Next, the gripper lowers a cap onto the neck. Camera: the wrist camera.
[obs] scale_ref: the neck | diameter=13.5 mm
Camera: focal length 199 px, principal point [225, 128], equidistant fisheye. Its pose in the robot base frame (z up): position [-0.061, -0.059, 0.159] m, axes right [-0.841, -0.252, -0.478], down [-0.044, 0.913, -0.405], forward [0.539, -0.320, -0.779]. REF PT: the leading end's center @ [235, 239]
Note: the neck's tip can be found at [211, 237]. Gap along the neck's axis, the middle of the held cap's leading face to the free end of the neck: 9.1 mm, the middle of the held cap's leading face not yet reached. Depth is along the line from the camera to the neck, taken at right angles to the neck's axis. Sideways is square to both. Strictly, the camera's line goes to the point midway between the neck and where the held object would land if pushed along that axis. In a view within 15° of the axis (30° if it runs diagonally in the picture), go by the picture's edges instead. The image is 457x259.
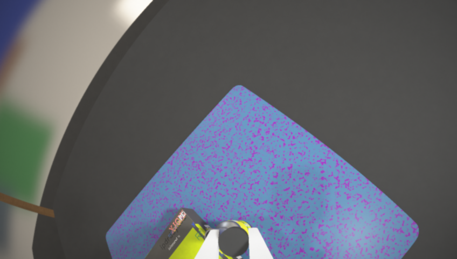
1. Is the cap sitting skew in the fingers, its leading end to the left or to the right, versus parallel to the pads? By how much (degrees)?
0.0°

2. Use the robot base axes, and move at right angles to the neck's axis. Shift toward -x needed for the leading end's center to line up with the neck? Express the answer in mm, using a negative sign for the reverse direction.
-22.9

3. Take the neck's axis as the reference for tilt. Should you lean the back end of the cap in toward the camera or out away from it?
away
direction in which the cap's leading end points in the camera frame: [0.12, 0.42, 0.90]

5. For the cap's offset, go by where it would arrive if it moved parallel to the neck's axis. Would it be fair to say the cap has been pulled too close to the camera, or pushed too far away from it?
pulled

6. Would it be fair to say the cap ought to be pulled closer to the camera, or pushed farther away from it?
pushed
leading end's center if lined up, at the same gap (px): [204, 237]
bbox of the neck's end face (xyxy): [204, 228, 219, 245]

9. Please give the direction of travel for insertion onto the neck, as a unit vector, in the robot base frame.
[0.00, 0.00, -1.00]
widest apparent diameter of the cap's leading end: 27 px
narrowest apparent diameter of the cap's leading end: 26 px
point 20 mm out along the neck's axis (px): [195, 238]

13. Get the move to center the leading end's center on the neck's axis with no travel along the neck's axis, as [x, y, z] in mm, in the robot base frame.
[22.9, 6.8, 0.0]
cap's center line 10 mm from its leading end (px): [234, 241]
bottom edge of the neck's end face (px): [212, 245]
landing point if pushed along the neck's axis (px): [241, 238]
